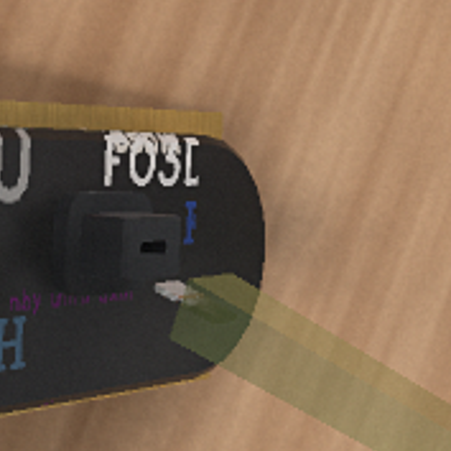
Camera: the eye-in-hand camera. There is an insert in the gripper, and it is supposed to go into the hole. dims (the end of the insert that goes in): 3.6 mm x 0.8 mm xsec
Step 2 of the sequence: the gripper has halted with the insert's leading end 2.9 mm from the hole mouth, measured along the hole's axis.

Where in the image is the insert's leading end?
[166, 285]

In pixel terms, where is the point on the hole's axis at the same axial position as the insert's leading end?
[178, 250]

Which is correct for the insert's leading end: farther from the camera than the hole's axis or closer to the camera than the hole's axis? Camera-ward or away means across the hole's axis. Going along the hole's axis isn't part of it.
Closer

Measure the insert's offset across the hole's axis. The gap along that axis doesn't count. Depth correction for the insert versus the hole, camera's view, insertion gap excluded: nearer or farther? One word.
farther

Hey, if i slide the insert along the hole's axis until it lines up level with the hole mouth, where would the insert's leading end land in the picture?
[141, 282]

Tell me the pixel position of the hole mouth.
[154, 248]

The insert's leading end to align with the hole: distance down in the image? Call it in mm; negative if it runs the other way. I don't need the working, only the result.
-3.4

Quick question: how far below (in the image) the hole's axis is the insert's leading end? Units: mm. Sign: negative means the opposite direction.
3.4

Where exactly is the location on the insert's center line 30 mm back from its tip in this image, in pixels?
[418, 430]
